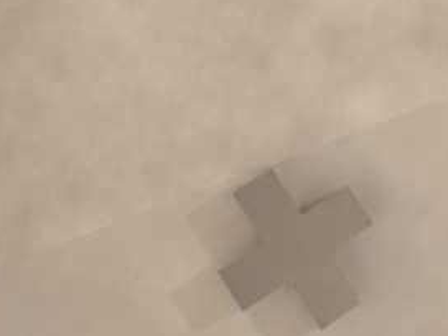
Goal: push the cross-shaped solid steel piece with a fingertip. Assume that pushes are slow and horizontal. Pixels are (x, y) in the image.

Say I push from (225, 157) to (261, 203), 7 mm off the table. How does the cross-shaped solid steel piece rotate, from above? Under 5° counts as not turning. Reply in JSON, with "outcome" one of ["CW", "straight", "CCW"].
{"outcome": "straight"}
